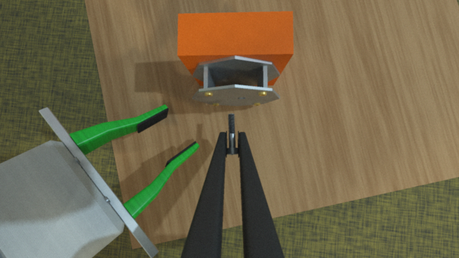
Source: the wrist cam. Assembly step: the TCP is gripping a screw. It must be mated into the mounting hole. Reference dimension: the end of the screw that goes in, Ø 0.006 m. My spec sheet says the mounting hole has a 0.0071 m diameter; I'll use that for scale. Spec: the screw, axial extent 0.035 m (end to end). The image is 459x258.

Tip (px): (231, 114)
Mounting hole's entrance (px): (241, 98)
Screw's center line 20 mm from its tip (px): (232, 137)
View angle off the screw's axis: 76°
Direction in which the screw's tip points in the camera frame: [-0.03, -0.99, 0.17]
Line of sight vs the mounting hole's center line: 78°
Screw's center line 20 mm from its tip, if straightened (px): (231, 137)
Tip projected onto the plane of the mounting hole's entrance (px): (231, 98)

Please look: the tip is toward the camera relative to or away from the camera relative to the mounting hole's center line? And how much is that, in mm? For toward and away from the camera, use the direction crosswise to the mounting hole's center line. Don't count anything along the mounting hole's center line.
Can't tell exactly from this view: probably between 14.0 mm toward and 4.0 mm away. I'd look again from closer, or from another side.

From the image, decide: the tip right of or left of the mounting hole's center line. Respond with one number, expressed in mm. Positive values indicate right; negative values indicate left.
-9.0

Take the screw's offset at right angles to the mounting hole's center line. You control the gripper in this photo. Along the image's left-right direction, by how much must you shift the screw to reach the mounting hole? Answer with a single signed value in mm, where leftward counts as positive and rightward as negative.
-9.0 mm

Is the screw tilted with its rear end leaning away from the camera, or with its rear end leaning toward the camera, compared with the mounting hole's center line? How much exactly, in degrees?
Unclear from this view: somewhere between 10° toward and 19° away. I'd look again from closer, or from another side.
